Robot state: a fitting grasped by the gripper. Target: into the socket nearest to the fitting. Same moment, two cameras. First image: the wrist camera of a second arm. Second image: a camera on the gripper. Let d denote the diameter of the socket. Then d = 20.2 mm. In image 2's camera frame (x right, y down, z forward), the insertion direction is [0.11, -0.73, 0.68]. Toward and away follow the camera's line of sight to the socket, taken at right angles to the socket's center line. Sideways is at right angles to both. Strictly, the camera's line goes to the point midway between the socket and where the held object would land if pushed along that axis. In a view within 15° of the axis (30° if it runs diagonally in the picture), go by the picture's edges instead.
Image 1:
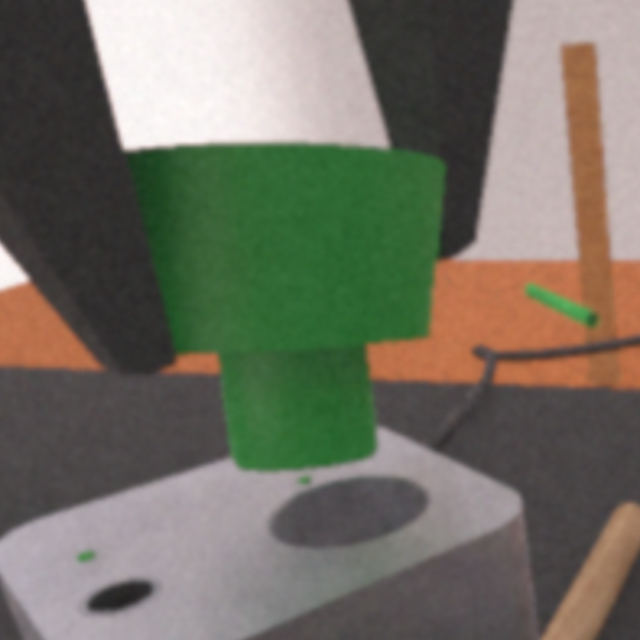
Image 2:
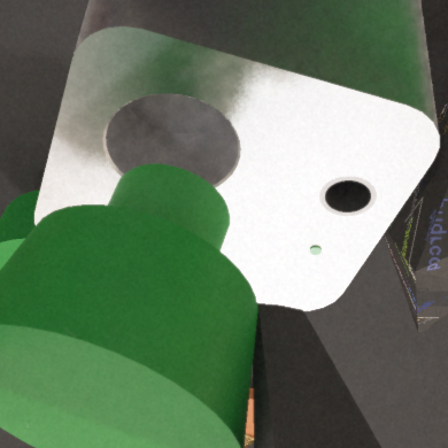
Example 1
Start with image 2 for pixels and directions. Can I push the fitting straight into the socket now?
No. Tilt the fitting's rear end 11.5° to the right and 8.4° nearer to the camera, pivoting on its tip. Shift the fitting 1.7 mm to the left and 4.6 mm nearer to the camera. Then push it straight in.

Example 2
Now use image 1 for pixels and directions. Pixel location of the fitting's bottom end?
[307, 459]

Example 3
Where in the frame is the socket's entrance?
[350, 509]

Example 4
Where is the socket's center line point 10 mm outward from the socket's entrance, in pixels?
[335, 439]

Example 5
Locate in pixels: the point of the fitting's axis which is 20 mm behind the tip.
[288, 303]

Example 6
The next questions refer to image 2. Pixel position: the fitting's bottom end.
[174, 202]

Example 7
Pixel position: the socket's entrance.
[171, 148]

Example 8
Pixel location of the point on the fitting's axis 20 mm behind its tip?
[129, 312]

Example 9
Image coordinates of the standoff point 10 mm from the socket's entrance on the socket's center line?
[164, 194]

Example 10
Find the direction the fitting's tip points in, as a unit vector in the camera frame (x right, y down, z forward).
[0.32, -0.77, 0.55]

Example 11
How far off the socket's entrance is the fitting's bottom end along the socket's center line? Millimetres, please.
6.7 mm

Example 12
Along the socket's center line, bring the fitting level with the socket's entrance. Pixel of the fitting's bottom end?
[179, 171]

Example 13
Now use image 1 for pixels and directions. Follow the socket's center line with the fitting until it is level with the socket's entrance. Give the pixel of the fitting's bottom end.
[318, 505]
